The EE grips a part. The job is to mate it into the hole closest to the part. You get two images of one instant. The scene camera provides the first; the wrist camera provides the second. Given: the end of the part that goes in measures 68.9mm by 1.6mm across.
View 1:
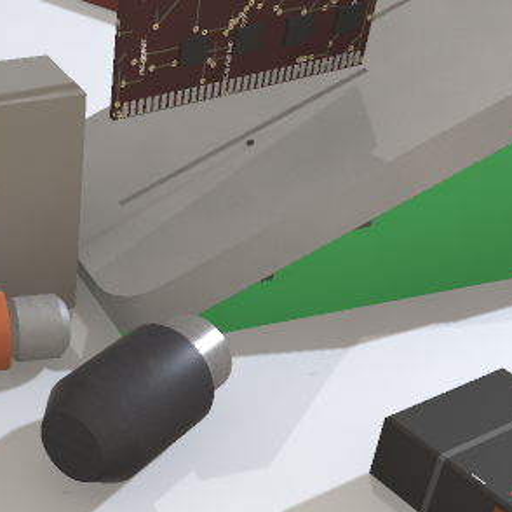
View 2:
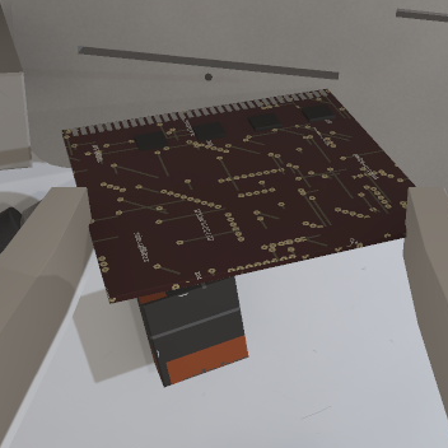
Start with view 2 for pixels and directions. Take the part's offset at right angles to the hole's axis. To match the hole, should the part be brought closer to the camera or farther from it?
Closer

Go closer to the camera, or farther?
Closer.

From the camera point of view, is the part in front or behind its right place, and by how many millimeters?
Behind, 6.7 mm

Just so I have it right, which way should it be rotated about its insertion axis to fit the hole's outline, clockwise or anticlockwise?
Clockwise

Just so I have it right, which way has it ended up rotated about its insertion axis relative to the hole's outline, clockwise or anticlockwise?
Anticlockwise

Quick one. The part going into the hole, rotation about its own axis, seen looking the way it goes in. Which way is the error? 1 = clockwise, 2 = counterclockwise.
2

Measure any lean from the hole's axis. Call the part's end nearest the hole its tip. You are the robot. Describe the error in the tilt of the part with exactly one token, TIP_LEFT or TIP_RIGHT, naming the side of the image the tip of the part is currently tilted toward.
TIP_LEFT

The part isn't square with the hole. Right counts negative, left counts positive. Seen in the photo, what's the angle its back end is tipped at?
-22°
